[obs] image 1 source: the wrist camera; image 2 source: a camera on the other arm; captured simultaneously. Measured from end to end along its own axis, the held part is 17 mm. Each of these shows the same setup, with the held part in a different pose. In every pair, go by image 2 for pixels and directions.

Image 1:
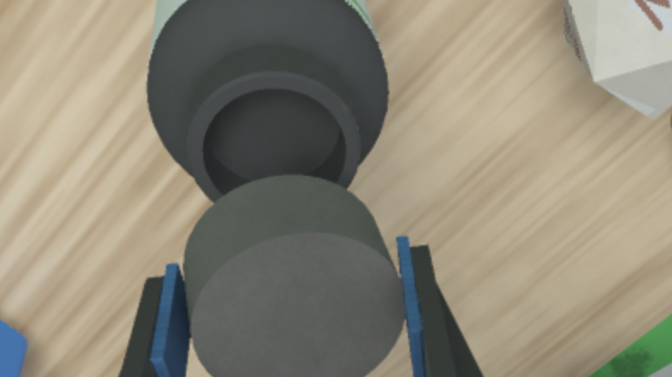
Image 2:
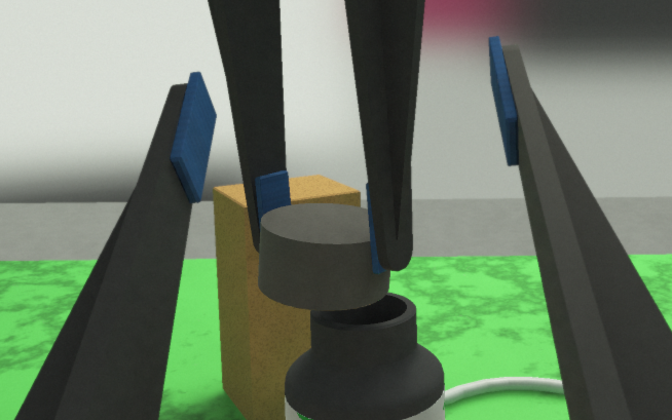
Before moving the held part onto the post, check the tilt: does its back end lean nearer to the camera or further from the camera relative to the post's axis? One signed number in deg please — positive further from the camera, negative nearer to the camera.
-3.2
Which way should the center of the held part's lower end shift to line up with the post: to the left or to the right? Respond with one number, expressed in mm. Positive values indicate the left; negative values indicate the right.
-10
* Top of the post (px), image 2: (363, 308)
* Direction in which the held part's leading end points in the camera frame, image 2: [-0.08, 0.98, 0.18]
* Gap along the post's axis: 11 mm

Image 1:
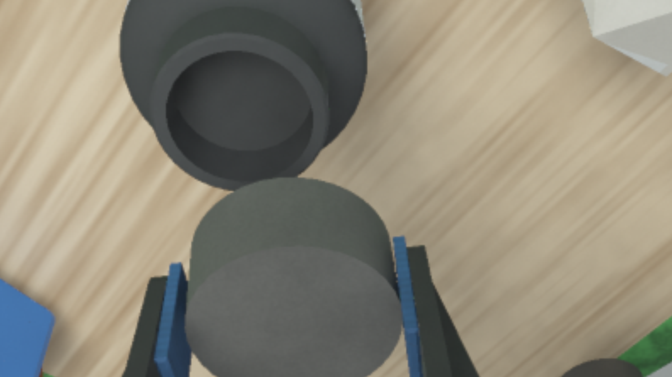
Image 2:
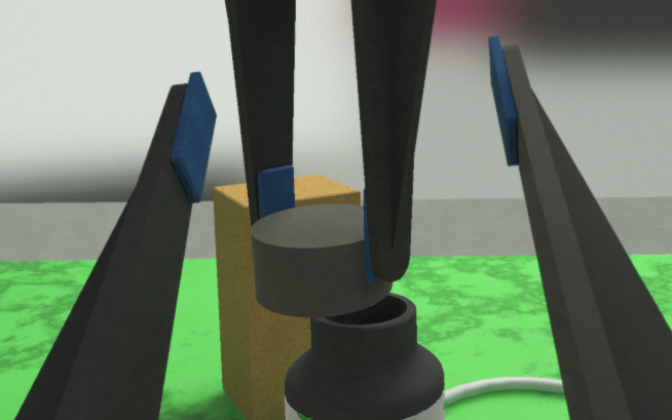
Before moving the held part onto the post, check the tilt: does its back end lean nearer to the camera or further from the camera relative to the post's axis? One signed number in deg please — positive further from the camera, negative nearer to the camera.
-3.4
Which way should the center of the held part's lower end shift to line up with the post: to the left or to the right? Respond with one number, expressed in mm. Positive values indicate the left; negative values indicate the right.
-10
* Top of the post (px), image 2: (363, 308)
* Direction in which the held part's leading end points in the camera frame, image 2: [0.03, 0.98, 0.19]
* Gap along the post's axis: 13 mm

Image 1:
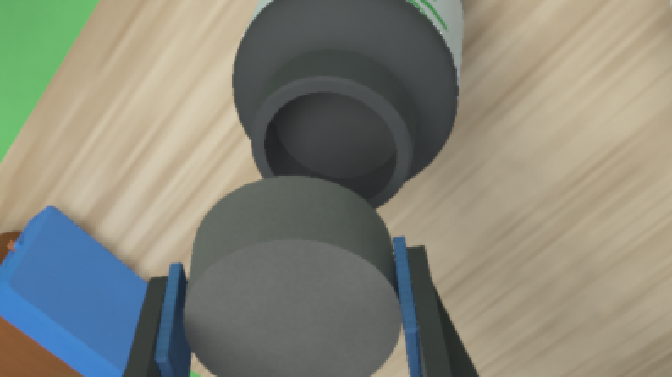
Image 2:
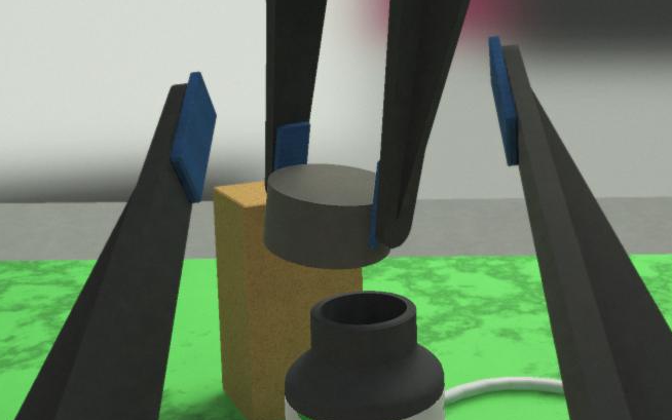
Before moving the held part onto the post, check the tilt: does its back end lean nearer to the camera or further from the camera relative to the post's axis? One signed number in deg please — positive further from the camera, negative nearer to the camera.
-6.6
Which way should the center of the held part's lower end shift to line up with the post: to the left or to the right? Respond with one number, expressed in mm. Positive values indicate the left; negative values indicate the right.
-9
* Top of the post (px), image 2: (363, 308)
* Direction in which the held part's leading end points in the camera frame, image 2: [-0.12, 0.97, 0.23]
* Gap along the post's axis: 20 mm

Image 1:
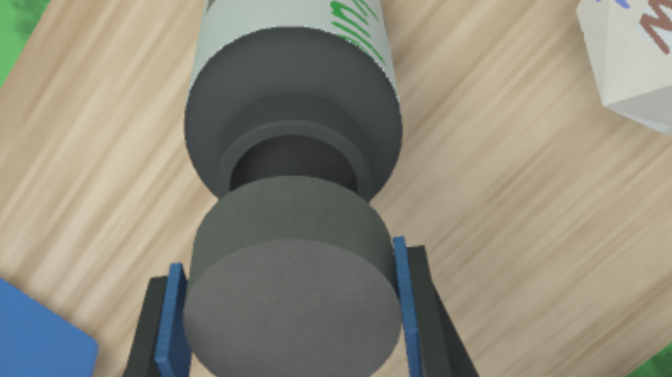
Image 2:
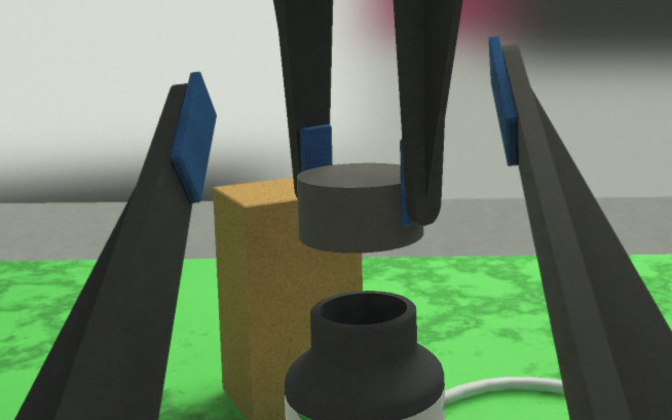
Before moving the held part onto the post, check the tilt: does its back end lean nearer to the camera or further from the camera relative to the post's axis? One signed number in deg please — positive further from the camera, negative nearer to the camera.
0.0
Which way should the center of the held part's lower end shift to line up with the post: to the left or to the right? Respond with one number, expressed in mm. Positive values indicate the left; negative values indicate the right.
0
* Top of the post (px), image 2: (363, 308)
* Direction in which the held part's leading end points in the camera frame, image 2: [0.01, 0.99, 0.13]
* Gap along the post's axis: 21 mm

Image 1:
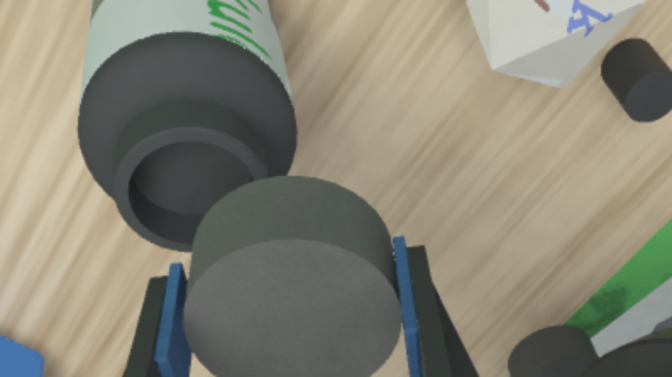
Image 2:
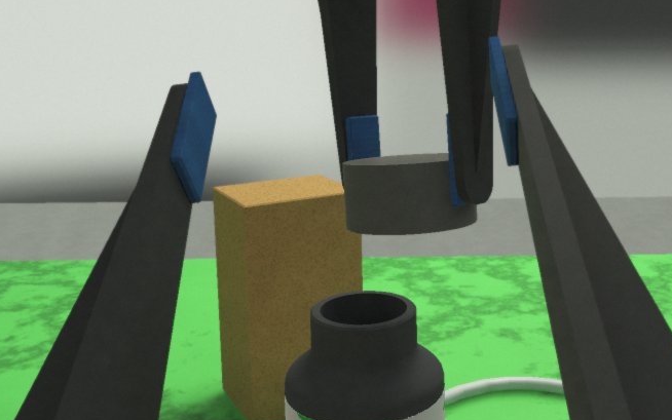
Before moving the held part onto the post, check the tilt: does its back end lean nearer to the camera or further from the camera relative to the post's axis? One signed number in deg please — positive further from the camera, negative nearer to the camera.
6.1
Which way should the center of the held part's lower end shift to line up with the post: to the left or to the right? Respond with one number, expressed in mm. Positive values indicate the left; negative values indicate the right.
13
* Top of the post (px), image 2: (363, 308)
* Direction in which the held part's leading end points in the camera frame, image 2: [0.06, 1.00, 0.03]
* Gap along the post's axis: 26 mm
